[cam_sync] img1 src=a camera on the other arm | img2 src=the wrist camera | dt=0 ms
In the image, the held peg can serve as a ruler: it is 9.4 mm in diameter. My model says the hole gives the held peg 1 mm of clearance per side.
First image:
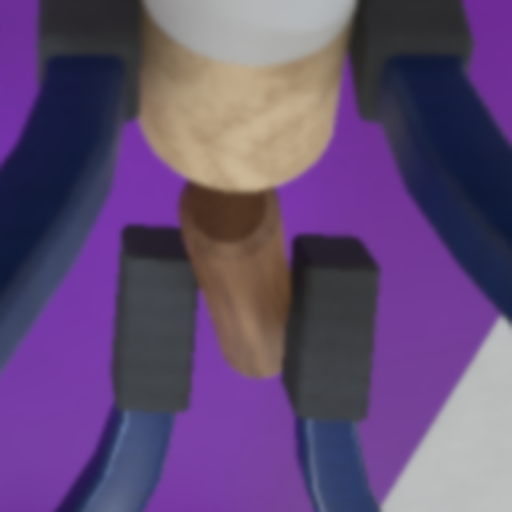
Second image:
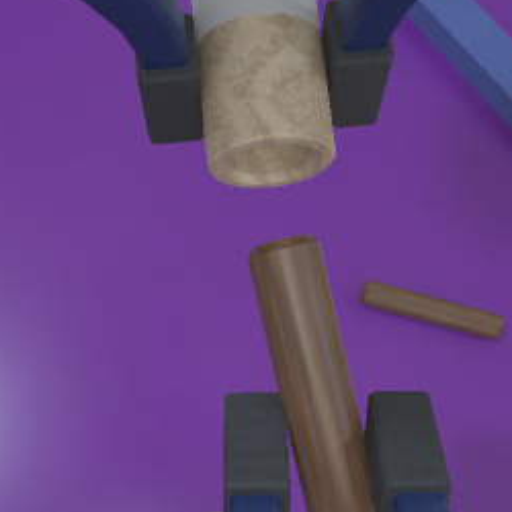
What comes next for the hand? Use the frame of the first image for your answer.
Tilt the held peg's back end 6 degrees to the left and 16 degrees toward the viewer, pivoting on its leading end. Move the held peg 2.3 mm away from the viewer. Then slide it straight in.
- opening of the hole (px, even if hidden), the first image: [235, 108]
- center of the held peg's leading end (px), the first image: [227, 205]
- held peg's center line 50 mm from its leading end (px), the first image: [257, 336]
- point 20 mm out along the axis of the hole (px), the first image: [222, 234]
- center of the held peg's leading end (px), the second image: [280, 240]
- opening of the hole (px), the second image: [271, 164]
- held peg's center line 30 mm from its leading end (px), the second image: [334, 469]
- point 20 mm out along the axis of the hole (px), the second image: [288, 311]
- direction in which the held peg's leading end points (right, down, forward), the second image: [-0.23, -0.97, -0.05]
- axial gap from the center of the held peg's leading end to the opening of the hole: 11.3 mm
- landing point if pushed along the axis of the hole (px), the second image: [271, 157]
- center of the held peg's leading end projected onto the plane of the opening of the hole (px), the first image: [235, 130]
